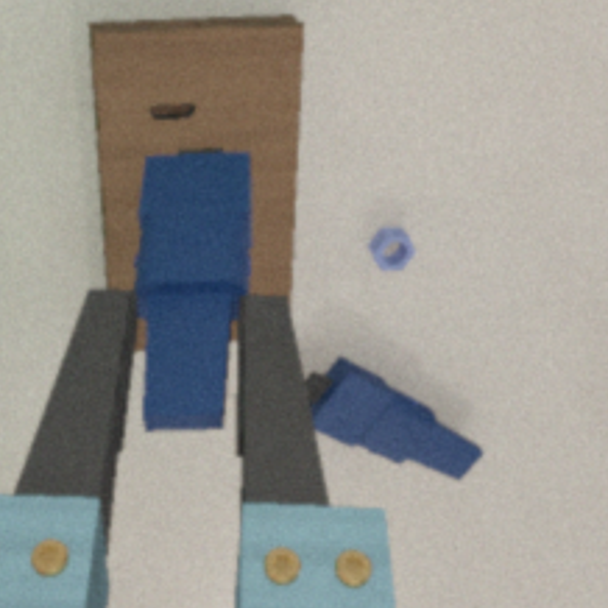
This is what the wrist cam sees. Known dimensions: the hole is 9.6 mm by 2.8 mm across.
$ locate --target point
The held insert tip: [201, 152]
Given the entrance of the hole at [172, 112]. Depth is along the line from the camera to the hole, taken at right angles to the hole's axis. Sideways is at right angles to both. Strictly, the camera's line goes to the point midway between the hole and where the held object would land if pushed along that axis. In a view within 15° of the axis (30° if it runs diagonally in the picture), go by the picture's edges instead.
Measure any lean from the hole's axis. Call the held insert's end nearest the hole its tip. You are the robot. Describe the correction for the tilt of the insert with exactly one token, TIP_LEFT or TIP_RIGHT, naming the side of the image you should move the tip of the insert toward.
TIP_LEFT
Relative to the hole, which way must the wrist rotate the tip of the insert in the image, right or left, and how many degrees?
Left, 19 degrees
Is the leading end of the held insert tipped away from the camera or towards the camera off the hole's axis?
Towards
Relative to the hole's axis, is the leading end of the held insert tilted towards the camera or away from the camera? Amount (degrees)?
Towards, 11 deg
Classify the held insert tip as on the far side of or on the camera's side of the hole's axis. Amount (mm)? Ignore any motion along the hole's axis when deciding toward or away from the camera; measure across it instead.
Far side, 0.9 mm
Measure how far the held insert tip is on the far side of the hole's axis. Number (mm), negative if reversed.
0.9
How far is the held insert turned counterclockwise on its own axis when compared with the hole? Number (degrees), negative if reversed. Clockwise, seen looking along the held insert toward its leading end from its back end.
6
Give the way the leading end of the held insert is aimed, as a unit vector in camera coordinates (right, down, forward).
[0.02, -0.73, 0.68]
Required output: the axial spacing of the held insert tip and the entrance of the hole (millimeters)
24.0 mm
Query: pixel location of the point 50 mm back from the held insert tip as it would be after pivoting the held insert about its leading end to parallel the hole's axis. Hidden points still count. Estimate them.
[267, 274]
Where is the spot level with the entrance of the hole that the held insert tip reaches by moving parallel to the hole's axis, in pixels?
[179, 112]
